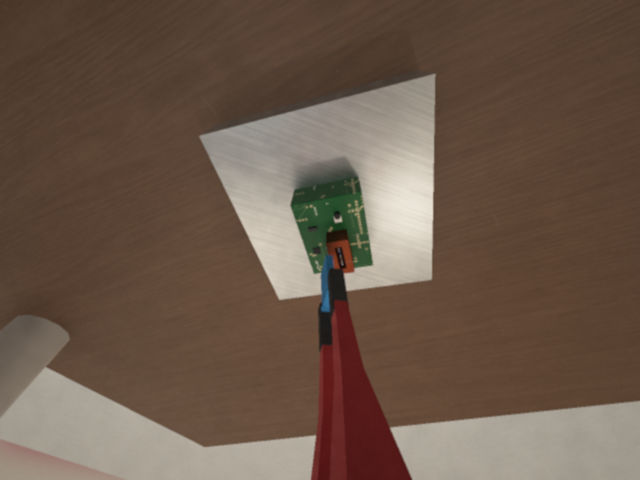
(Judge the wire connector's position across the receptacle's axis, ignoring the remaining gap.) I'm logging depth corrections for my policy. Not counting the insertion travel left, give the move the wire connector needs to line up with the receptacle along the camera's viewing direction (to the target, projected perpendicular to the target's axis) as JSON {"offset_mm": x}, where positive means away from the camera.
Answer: {"offset_mm": -1.9}
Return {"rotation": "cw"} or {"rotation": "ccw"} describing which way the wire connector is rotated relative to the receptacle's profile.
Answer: {"rotation": "cw"}
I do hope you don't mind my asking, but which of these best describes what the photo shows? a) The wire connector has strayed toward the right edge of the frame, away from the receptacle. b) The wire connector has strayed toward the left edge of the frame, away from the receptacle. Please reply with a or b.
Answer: b
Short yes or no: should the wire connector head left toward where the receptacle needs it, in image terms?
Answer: No
